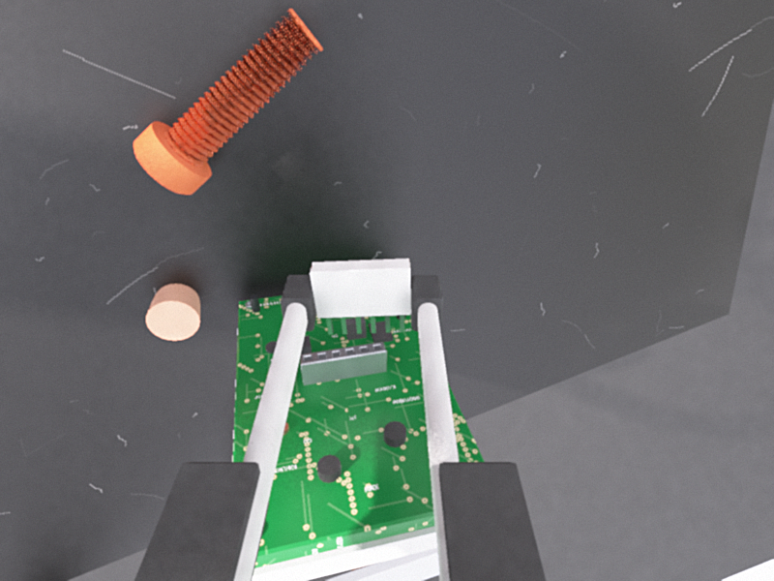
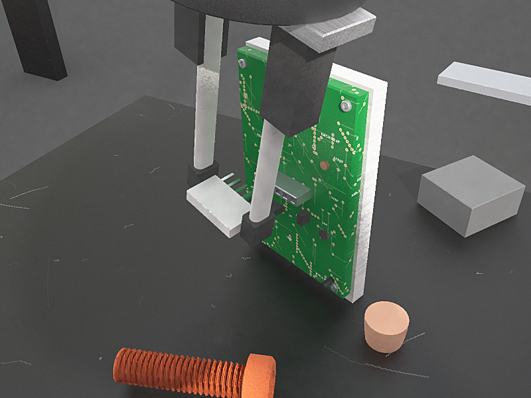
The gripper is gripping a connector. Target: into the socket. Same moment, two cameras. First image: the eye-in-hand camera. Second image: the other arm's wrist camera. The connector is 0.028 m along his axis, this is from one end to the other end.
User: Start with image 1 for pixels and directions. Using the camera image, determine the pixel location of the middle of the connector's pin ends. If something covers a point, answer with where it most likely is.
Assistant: (366, 331)
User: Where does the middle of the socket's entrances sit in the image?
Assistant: (343, 352)
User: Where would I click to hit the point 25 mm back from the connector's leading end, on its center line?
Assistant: (361, 272)
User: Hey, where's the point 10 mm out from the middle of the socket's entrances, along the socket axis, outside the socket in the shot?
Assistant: (341, 331)
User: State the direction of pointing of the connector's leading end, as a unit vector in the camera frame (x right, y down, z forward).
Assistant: [0.05, 0.81, 0.58]
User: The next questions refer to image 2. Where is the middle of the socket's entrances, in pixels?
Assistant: (274, 189)
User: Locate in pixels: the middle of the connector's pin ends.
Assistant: (250, 188)
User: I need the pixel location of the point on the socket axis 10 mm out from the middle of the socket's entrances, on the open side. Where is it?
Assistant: (259, 197)
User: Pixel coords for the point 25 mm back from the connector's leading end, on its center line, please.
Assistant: (212, 211)
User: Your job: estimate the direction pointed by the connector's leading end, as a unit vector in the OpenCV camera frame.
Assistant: [0.71, -0.44, 0.56]
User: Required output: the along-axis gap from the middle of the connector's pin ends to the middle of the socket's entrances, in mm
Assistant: 8 mm
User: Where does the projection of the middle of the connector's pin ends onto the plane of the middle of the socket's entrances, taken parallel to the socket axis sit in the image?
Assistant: (262, 182)
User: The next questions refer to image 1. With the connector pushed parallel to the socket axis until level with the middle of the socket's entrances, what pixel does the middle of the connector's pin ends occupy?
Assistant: (367, 349)
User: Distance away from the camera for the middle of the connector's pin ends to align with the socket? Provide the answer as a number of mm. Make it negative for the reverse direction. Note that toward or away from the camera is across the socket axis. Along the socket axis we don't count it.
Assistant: -1
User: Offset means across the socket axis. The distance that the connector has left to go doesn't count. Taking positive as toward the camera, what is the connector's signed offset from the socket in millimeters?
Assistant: -1 mm
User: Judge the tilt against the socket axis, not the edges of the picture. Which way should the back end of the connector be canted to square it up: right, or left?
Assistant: It should be canted right.
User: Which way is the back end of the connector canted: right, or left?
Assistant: It's canted left.
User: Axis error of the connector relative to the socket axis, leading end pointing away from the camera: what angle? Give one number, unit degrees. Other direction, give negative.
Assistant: 0
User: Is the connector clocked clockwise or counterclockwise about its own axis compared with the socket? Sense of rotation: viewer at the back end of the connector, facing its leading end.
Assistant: clockwise
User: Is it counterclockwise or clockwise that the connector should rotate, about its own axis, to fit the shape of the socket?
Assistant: counterclockwise
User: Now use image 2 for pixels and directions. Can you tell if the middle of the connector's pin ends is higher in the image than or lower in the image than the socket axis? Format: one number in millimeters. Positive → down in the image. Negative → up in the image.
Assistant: -6
